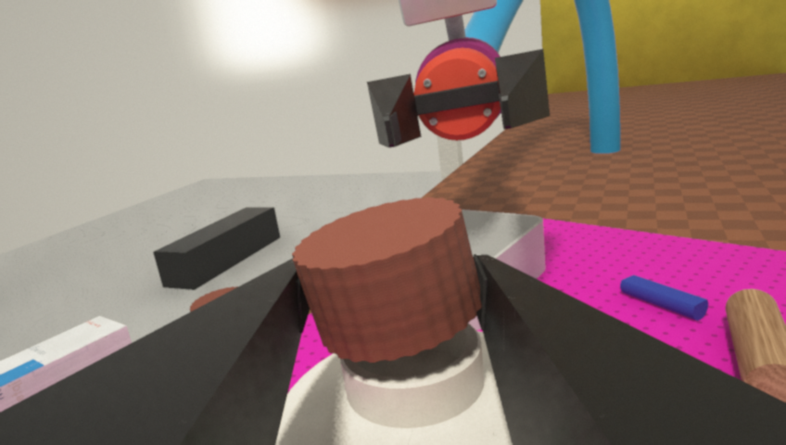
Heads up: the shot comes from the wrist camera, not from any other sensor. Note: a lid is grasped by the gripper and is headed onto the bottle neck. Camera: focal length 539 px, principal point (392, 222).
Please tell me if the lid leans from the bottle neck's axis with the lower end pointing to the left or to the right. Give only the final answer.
right
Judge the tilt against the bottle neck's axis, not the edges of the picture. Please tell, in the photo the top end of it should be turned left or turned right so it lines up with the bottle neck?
right
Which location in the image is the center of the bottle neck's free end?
(409, 343)
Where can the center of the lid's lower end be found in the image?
(400, 312)
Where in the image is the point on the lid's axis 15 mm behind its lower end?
(385, 261)
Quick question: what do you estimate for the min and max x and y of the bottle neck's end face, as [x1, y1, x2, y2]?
[342, 311, 477, 383]
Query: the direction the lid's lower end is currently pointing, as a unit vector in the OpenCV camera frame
[0.26, 0.92, 0.30]
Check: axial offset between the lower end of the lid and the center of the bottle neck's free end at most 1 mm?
no
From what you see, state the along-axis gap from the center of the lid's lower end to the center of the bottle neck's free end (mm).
9.4
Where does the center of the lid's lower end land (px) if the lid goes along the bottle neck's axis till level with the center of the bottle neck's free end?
(405, 344)
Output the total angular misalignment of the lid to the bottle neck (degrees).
8
